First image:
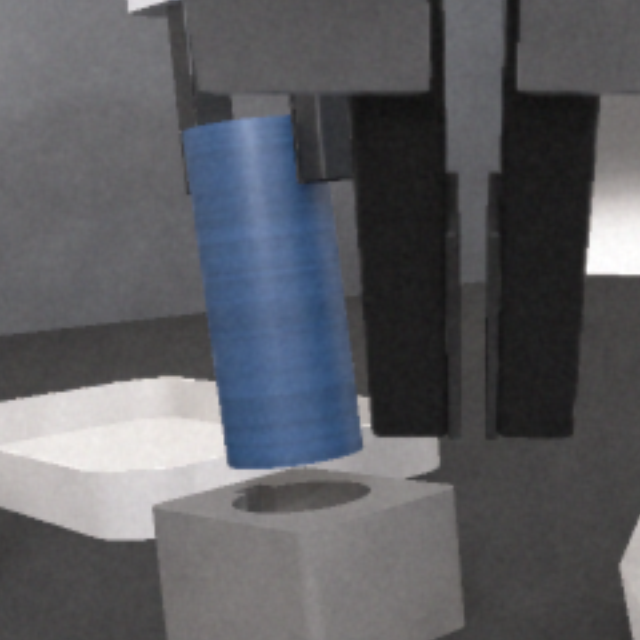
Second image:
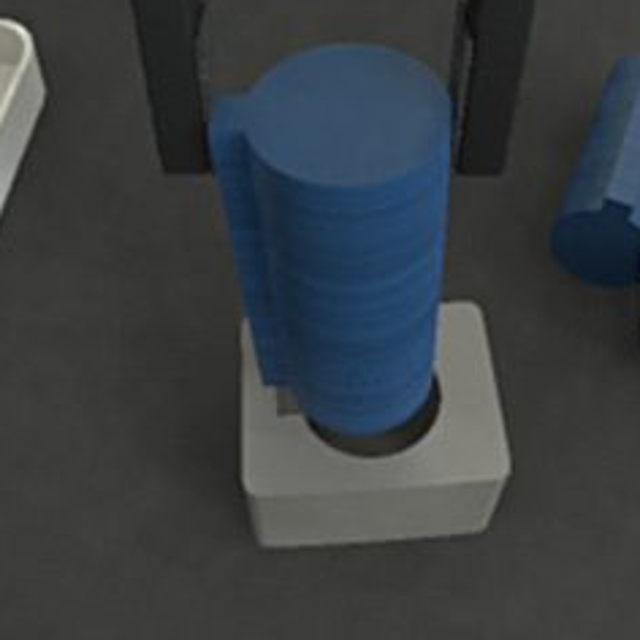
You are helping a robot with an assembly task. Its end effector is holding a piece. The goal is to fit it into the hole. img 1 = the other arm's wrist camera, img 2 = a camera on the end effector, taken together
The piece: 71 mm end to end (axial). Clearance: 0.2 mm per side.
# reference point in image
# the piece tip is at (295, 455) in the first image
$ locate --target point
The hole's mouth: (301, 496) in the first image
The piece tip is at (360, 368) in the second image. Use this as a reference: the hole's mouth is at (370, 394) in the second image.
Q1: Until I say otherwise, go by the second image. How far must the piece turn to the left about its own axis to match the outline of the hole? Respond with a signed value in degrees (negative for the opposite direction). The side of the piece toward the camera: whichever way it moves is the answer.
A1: -4
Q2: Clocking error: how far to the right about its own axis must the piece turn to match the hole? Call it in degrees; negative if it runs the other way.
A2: +4
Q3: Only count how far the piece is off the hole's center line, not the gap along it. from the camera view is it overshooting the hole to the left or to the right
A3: to the left
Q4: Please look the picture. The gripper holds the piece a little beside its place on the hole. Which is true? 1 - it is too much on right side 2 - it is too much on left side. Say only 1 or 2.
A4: 2
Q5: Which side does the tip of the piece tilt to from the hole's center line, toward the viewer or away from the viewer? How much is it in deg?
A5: 0 deg
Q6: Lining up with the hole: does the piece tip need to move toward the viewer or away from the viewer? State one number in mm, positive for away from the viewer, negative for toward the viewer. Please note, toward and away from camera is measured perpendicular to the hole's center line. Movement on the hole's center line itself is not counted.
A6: -1.0
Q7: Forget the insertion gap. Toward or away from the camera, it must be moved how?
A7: Toward the camera
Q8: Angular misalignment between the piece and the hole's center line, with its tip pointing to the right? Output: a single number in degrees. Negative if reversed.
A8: +3
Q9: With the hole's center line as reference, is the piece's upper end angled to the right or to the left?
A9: Left
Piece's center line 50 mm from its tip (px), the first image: (265, 226)
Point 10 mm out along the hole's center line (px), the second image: (372, 370)
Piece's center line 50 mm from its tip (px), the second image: (352, 208)
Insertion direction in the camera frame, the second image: [0.01, 0.72, 0.70]
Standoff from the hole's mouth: 8.5 mm
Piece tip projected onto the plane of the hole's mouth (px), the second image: (358, 389)
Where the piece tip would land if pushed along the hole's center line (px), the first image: (299, 494)
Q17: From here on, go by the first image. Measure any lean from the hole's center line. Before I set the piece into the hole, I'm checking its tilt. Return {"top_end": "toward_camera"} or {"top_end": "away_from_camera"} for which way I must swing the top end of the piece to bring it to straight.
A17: {"top_end": "toward_camera"}
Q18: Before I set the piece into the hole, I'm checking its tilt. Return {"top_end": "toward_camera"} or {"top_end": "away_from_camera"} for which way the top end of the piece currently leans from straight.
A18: {"top_end": "away_from_camera"}
